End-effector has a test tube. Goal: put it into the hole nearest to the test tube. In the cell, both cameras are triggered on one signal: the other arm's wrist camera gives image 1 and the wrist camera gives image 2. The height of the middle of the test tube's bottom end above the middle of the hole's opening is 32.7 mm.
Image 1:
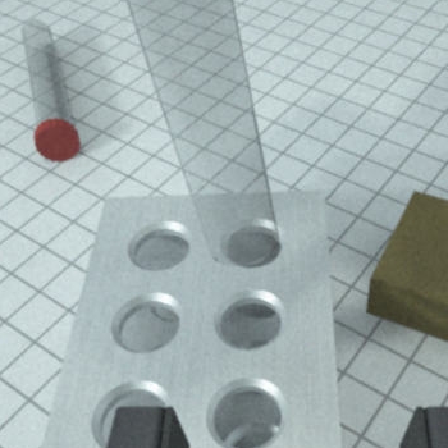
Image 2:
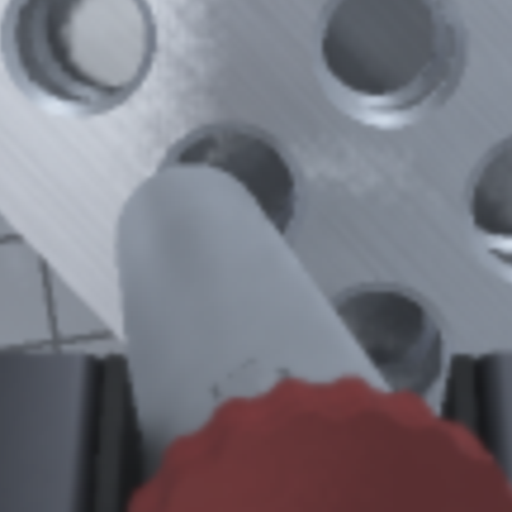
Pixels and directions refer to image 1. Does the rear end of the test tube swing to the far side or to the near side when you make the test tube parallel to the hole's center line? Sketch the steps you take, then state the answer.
If it were straight, the test tube would be seen about 43° from end-on
It's seen about 48° from end-on
Its rear end leans 48 - 43 = 5° to the far side, so its tip points to the near side
So: near side

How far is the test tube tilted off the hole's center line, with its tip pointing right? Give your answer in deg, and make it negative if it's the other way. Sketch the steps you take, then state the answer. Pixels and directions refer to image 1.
Tip at x=243, y=243
30 mm back along its center line: x=212, y=121
If it were straight, that would be at x=226, y=128
The difference has a component of 12.7 px left
At about 5.67 px/mm, that's 12.7 / 5.67 = 2.2 mm
Its rear end leans asin(2.2 / 30) = 4° that way, so its tip points right
So: 4

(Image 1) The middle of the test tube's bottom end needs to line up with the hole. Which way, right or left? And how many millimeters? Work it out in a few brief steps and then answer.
Tip at x=243, y=243, hole at x=250, y=319
Gap along the axis ≈ 32.7 mm
Pushed straight in, it lands at x=256, y=326
Its miss has a component of 5.1 px right
Scale that way ≈ 3.79 px/mm
Offset = 5.1 / 3.79 = 1.3 mm
So: 1.3 mm left
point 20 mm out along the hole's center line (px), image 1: x=242, y=271
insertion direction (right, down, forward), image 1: [0.03, 0.59, 0.81]
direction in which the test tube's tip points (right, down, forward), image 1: [0.12, 0.65, 0.75]
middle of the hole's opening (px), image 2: x=229, y=199
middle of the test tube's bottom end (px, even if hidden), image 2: x=189, y=237
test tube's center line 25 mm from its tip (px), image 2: x=206, y=283
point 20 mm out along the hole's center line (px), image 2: x=223, y=224
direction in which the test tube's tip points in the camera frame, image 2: [-0.12, -0.05, 0.99]
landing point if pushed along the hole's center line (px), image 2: x=205, y=194
